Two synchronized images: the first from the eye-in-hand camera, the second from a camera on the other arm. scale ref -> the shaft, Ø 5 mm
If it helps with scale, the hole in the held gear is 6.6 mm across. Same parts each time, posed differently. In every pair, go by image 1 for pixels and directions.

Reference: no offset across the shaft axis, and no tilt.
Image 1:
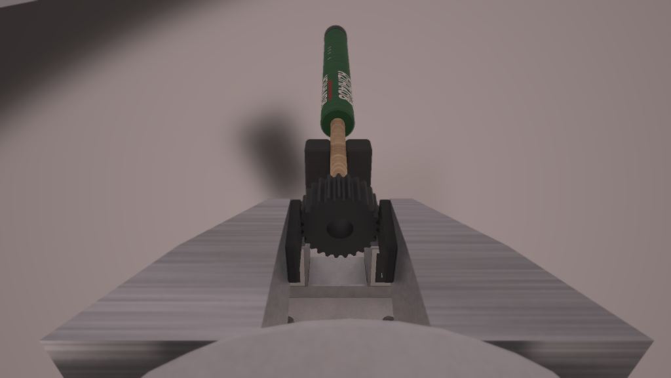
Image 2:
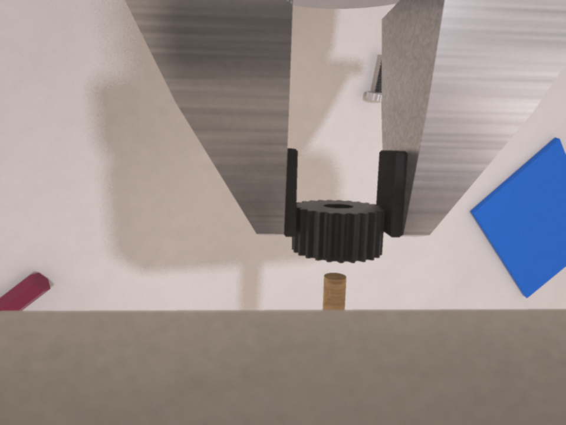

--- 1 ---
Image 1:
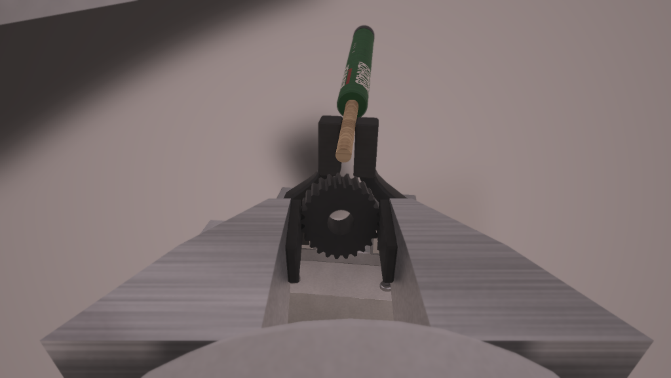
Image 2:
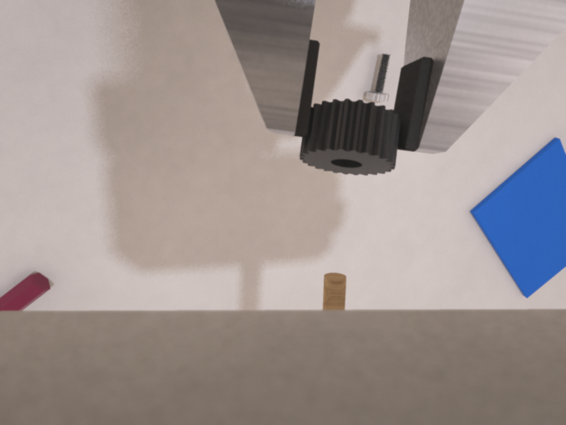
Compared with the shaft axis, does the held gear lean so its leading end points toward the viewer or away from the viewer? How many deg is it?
17° away
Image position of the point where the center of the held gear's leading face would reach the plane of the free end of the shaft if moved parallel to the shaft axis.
[346, 161]
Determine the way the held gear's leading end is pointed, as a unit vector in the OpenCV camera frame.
[-0.04, -0.31, 0.95]

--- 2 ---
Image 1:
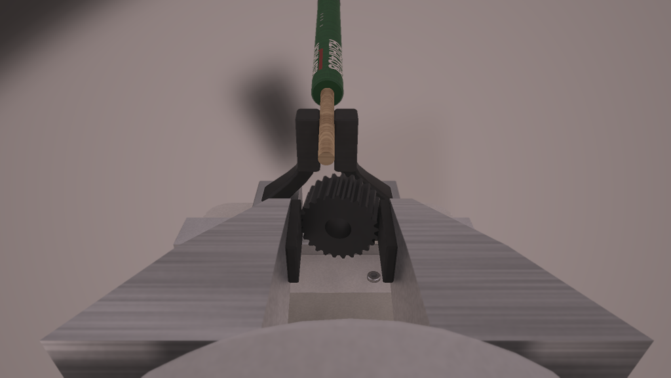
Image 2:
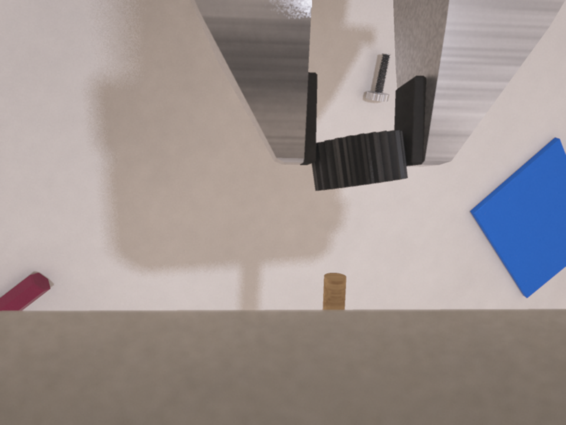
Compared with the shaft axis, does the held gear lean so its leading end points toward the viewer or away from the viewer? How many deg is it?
7° away
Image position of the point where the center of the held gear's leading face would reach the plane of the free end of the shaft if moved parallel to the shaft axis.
[342, 157]
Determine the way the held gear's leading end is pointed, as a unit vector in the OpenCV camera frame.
[0.15, -0.56, 0.81]

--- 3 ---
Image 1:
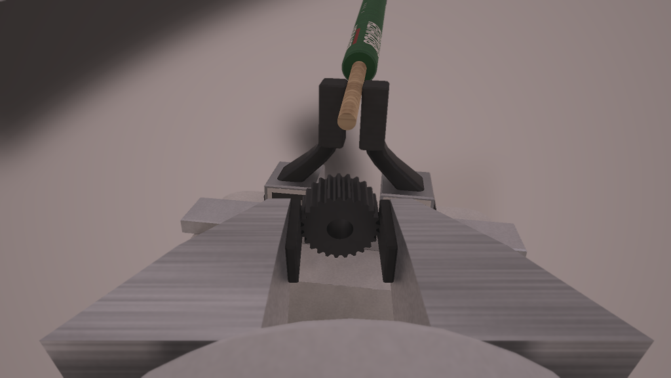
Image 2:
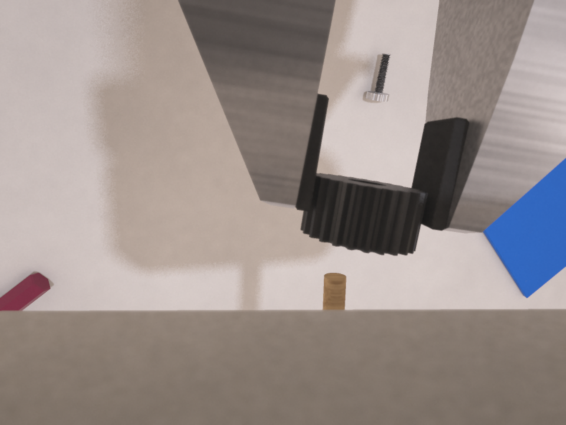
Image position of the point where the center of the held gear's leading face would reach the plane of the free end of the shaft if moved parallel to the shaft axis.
[344, 176]
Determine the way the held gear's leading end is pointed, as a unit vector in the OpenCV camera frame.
[0.00, -0.59, 0.81]
